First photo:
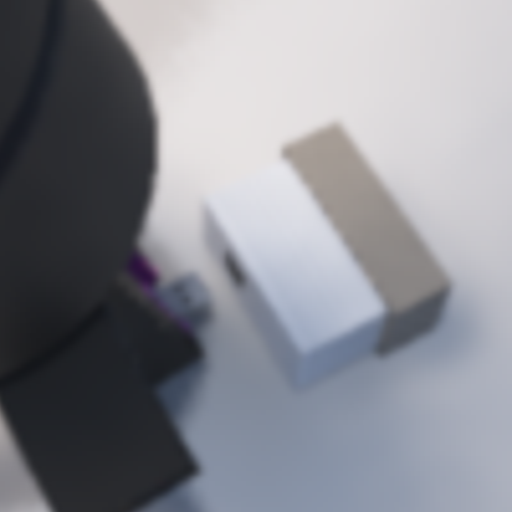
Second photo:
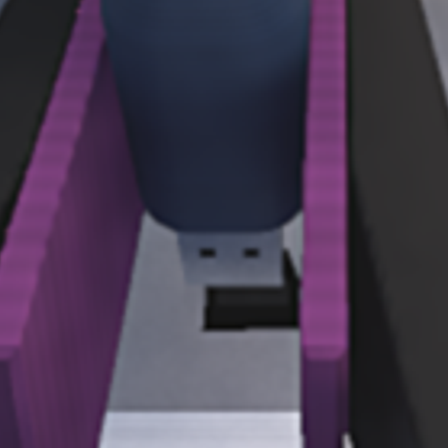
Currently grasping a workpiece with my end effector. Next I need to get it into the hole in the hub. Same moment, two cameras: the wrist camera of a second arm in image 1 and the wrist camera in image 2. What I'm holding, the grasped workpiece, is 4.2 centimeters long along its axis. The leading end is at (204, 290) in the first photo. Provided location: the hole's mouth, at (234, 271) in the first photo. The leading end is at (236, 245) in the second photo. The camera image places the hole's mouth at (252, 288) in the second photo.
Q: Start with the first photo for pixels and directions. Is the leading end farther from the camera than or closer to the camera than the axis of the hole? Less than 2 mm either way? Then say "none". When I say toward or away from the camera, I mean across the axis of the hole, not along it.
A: none
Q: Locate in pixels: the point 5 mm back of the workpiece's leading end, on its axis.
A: (185, 300)
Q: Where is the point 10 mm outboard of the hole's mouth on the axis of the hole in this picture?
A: (196, 290)
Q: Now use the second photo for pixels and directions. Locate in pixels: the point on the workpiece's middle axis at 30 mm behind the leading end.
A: (211, 32)
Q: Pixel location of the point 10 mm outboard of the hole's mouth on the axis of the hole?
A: (247, 233)
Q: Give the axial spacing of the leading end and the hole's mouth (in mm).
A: 8.4 mm
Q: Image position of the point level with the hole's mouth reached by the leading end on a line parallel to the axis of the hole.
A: (241, 290)
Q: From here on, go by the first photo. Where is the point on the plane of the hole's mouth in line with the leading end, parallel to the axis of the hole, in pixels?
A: (237, 275)
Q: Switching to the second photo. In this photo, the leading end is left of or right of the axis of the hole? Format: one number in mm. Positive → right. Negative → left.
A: -1.0
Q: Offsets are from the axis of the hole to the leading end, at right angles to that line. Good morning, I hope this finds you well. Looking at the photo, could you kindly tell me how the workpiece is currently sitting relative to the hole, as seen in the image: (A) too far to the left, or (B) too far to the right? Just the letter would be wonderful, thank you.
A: A
